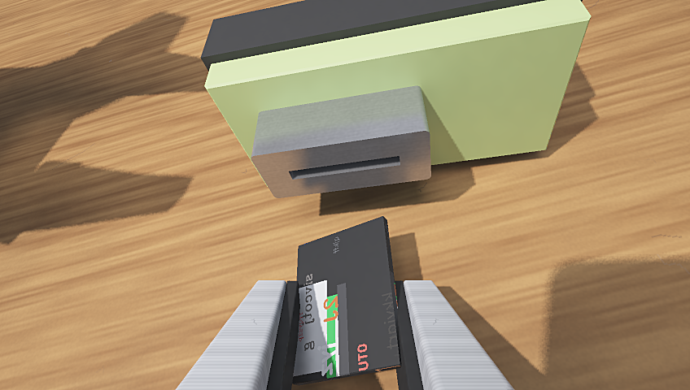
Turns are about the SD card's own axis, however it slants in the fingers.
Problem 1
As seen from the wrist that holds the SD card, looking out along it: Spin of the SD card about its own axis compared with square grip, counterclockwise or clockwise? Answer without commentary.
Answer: Counterclockwise

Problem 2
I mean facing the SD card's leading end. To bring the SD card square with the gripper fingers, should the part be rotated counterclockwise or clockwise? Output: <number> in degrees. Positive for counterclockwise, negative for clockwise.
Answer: 31.5

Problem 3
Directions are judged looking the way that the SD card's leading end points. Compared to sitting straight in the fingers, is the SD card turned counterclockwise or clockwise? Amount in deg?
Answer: Counterclockwise, 31.5°
